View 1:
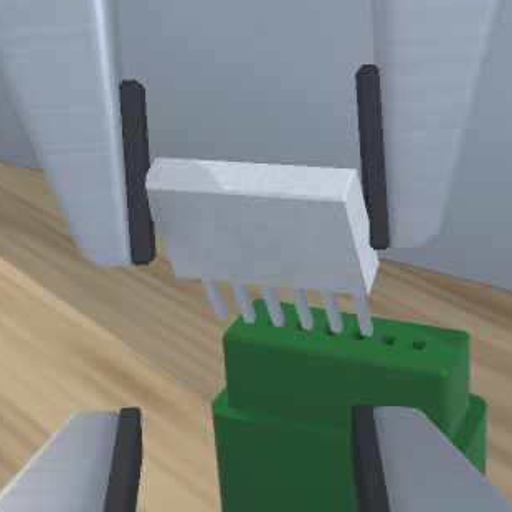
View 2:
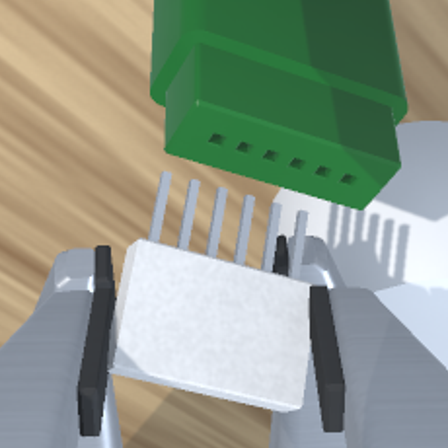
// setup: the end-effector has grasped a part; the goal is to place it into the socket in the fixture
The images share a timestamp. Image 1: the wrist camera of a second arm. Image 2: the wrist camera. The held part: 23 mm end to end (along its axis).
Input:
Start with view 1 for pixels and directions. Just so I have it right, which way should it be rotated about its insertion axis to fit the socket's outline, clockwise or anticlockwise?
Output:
Clockwise
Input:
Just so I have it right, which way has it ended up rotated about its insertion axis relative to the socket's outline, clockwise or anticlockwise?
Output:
Anticlockwise
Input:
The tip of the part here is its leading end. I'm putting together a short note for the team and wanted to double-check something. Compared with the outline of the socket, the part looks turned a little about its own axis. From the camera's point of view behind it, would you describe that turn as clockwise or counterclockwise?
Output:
Counterclockwise
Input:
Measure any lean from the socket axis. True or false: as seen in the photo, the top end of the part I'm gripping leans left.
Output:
True
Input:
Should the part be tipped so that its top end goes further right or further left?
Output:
right
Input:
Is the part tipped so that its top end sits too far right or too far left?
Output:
left
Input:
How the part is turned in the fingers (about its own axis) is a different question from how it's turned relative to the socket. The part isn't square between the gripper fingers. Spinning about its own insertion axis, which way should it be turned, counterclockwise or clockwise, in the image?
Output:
counterclockwise
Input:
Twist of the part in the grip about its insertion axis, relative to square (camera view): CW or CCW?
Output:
CW
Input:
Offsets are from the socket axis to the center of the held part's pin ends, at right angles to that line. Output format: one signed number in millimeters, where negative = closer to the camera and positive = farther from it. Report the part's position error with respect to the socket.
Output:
-2.5
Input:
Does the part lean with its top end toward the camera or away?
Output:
toward
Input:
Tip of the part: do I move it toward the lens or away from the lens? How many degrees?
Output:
Toward the lens, 20°
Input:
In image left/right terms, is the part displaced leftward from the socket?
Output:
Yes
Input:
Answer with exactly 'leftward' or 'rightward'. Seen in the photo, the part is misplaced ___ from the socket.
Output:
leftward
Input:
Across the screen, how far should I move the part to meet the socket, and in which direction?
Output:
5.7 mm to the right
